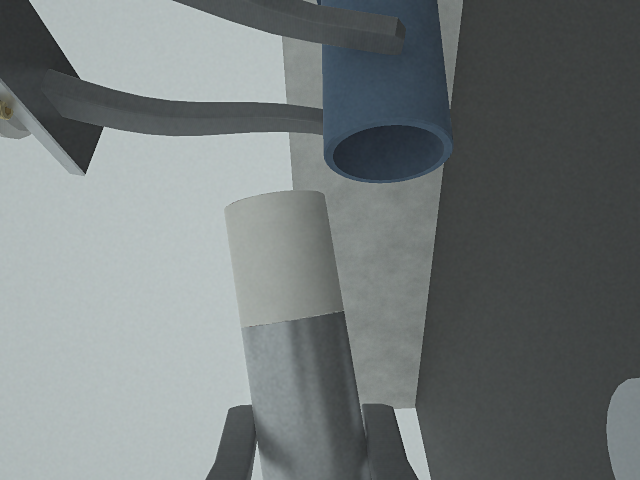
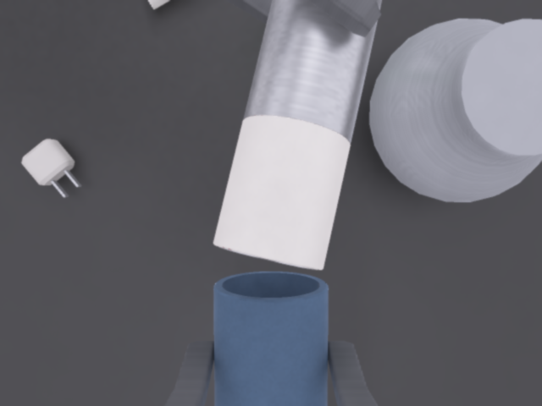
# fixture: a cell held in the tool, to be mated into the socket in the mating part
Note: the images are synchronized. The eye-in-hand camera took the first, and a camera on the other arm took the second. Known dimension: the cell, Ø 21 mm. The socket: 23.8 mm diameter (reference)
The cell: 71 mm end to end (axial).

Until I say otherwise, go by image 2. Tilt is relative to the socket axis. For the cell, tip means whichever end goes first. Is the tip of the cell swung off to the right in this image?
No.
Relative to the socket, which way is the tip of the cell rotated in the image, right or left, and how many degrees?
Left, 13 degrees
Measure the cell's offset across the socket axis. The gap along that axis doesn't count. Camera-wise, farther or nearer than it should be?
Nearer
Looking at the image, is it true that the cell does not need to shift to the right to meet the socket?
No
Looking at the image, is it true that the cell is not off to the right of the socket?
Yes
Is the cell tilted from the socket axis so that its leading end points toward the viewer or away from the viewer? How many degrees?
toward, 9°
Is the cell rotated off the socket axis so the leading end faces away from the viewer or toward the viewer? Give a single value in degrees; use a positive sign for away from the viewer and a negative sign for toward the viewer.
-9
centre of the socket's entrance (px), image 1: (387, 155)
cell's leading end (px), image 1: (274, 202)
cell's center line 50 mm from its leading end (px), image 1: (313, 450)
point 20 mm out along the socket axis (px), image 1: (393, 242)
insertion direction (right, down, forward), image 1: [-0.01, -0.94, 0.34]
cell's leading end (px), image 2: (267, 257)
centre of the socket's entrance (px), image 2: (271, 283)
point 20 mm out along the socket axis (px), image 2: (271, 202)
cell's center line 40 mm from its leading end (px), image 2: (313, 57)
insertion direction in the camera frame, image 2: [0.00, 1.00, 0.07]
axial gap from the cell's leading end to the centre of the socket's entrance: 11.3 mm
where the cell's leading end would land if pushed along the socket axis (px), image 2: (267, 316)
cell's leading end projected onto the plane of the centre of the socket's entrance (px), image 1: (275, 154)
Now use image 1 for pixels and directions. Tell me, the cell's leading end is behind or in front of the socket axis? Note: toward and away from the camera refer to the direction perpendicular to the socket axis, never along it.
in front
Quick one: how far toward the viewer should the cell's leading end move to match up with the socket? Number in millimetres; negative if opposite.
-1.8
